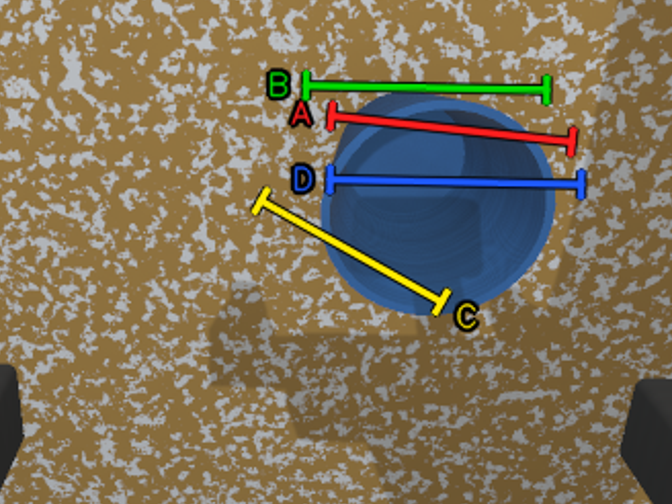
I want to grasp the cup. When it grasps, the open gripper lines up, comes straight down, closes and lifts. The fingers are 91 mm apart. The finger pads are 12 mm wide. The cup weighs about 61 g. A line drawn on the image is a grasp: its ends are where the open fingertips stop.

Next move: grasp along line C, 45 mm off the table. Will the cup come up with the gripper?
No
